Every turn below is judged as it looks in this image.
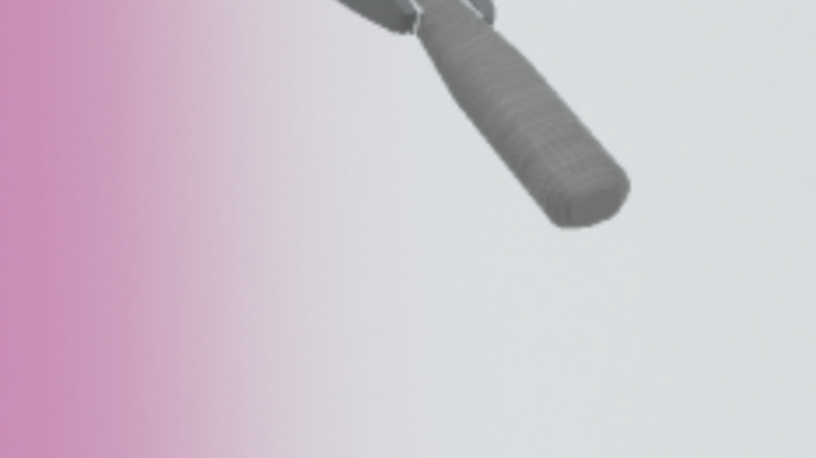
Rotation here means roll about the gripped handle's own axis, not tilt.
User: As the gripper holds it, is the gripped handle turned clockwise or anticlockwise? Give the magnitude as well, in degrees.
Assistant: Anticlockwise, 29°

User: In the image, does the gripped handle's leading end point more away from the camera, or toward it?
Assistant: Toward

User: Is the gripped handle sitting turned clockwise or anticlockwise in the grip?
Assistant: Anticlockwise
